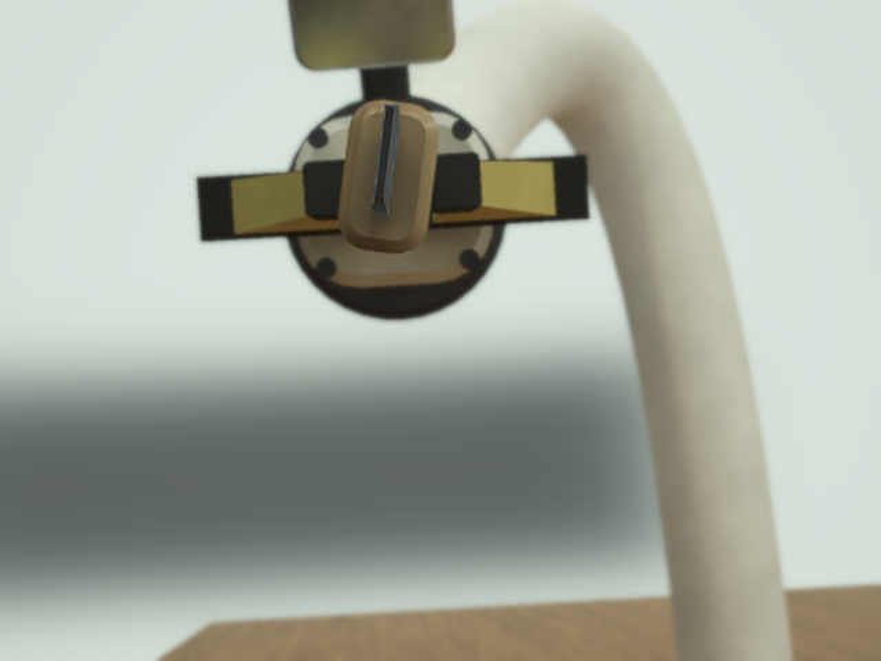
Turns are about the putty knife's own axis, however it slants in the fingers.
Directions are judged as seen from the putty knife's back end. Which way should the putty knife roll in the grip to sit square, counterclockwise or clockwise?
clockwise

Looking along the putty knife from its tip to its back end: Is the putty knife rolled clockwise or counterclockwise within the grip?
clockwise

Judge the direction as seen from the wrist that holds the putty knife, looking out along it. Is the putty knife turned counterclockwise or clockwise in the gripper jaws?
counterclockwise
